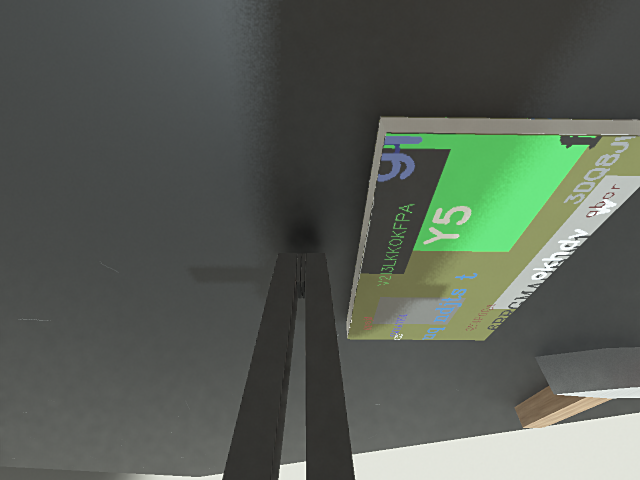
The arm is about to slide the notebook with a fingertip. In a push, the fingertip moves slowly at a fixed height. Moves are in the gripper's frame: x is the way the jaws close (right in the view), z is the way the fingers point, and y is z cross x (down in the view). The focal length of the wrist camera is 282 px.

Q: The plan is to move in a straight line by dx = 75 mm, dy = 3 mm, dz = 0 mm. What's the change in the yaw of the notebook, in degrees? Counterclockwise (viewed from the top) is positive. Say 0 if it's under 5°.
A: 0
